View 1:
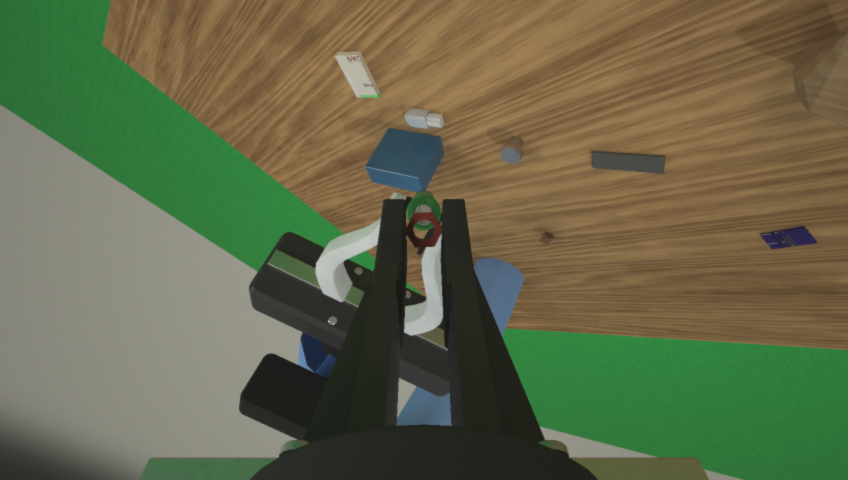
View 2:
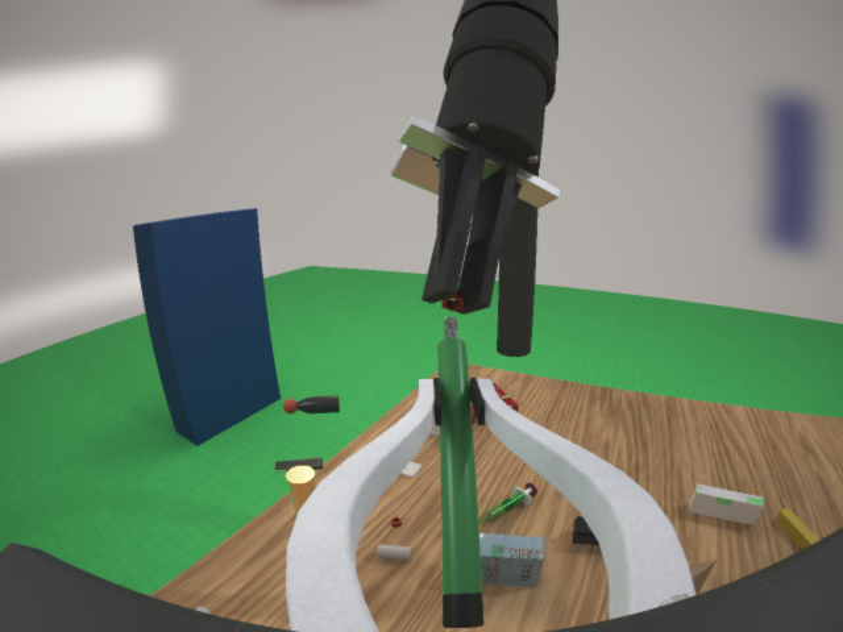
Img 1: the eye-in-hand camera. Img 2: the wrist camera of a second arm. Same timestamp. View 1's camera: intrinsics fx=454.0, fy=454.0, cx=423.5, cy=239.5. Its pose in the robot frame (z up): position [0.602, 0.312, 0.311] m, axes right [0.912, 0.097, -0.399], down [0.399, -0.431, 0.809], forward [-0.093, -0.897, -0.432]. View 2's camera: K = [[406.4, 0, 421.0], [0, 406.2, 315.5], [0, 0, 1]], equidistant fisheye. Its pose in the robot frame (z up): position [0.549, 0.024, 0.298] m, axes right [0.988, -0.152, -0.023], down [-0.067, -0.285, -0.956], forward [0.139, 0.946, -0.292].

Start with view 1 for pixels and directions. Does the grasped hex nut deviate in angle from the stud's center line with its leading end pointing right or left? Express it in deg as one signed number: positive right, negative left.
0

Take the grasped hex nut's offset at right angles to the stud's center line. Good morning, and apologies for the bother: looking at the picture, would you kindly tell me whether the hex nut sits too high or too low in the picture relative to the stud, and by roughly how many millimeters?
Too low, by 3.3 mm

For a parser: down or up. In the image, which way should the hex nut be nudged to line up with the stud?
up
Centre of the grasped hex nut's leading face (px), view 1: (423, 228)
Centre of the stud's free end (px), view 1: (423, 215)
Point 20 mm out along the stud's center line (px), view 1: (423, 221)
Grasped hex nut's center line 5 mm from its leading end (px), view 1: (423, 230)
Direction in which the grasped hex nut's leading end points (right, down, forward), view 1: [0.00, -0.12, 0.99]
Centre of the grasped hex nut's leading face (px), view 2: (453, 303)
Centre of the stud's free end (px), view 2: (450, 321)
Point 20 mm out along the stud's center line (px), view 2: (448, 288)
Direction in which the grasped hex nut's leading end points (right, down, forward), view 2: [0.00, 0.75, -0.66]
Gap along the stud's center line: 7.5 mm
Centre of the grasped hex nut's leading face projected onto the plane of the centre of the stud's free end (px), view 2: (454, 316)
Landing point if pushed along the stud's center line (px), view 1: (423, 226)

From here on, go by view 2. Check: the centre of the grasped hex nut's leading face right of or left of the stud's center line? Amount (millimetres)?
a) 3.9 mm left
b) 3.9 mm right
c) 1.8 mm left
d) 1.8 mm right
d

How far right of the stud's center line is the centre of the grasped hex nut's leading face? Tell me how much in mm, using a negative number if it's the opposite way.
+1.8
